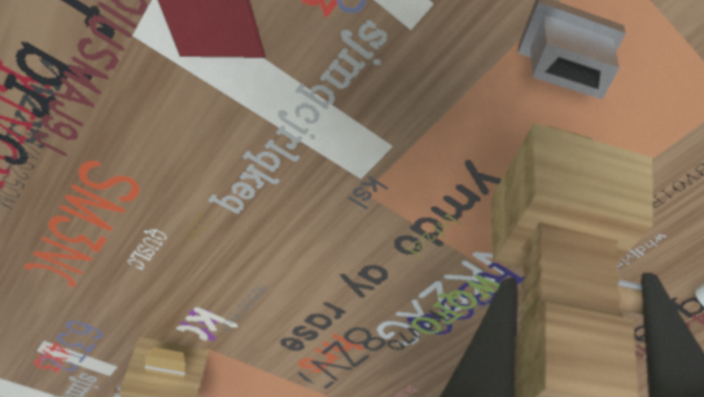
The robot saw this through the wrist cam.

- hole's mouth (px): (575, 72)
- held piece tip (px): (566, 137)
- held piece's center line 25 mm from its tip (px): (569, 248)
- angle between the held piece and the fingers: 0°
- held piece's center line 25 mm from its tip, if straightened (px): (578, 232)
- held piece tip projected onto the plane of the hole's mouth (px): (558, 72)

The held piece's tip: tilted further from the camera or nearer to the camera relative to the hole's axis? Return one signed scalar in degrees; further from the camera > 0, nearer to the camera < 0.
-10

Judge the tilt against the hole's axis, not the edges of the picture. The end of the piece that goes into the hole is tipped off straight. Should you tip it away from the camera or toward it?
away

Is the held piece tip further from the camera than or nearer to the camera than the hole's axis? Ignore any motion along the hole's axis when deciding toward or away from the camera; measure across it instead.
nearer
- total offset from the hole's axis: 3.5 mm
